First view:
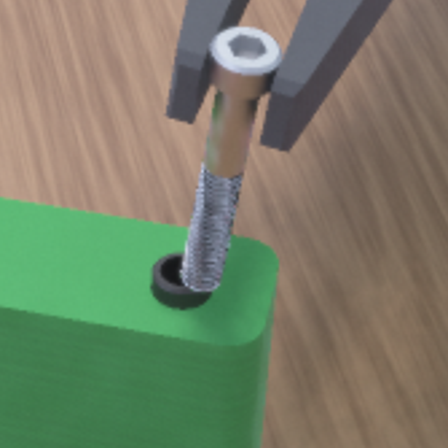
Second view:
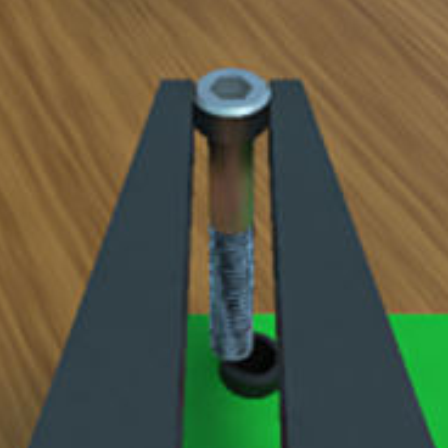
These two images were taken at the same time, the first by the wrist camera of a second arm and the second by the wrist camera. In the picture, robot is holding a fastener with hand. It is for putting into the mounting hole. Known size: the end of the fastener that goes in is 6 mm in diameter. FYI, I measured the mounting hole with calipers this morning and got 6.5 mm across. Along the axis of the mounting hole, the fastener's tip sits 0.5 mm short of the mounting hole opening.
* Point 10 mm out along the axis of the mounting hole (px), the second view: (262, 304)
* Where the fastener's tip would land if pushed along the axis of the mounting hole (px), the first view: (200, 280)
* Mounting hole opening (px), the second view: (253, 355)
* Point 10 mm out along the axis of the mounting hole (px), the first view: (185, 219)
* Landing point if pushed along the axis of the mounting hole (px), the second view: (231, 347)
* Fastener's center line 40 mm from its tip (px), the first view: (243, 67)
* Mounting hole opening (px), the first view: (182, 271)

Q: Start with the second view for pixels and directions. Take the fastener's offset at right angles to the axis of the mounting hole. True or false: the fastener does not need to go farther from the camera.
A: True

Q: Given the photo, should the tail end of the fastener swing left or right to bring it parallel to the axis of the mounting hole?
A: Right

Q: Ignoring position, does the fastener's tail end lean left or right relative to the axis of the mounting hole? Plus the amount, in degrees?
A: Left, 6°
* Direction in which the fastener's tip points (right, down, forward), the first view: [-0.06, 0.72, 0.70]
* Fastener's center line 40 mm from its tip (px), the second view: (231, 110)
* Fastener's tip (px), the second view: (231, 345)
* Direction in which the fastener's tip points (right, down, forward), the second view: [0.00, 0.87, 0.49]
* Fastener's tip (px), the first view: (200, 278)

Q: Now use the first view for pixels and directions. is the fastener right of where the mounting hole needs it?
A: yes

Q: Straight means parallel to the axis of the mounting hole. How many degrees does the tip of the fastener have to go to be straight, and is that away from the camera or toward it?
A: 3°, toward the camera
